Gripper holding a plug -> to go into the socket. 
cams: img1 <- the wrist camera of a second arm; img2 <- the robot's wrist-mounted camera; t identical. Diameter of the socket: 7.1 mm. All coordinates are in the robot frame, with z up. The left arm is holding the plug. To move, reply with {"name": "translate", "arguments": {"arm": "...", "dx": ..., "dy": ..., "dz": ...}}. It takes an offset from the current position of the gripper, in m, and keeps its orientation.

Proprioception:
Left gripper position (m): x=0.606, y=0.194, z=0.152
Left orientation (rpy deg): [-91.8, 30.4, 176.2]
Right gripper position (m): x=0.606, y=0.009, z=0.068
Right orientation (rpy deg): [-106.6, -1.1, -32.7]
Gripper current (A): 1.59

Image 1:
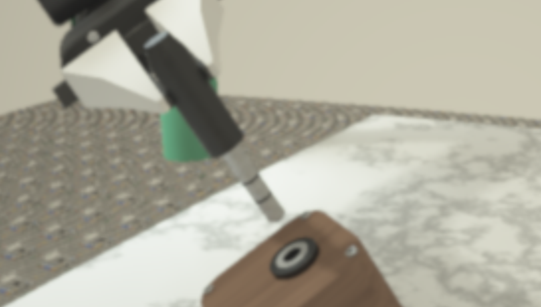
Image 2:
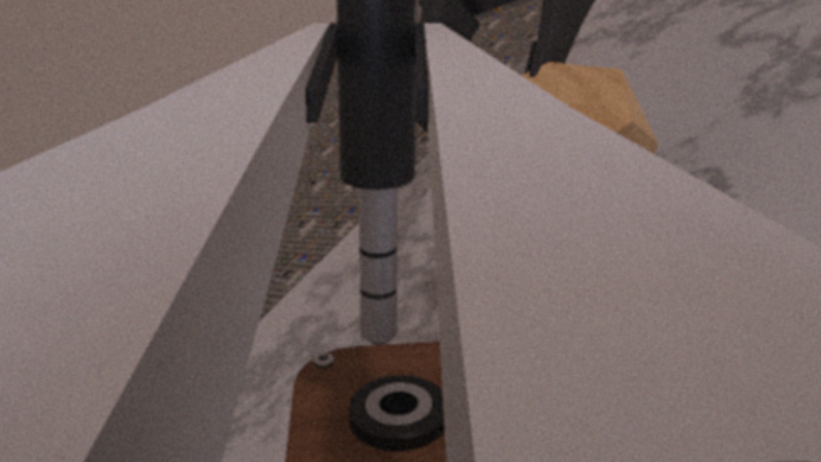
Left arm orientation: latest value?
[-91.8, 30.4, 176.2]

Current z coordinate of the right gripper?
0.068 m

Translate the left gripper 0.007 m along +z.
{"name": "translate", "arguments": {"arm": "left", "dx": 0.000, "dy": 0.000, "dz": 0.007}}
